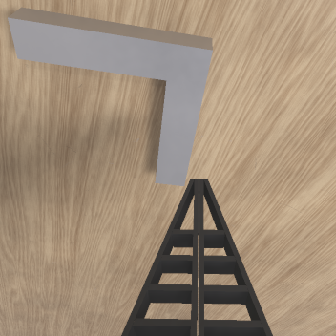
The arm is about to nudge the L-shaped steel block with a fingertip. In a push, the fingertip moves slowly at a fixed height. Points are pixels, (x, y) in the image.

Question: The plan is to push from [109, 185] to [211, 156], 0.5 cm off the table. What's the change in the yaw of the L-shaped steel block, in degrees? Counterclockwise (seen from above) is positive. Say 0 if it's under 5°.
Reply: 29
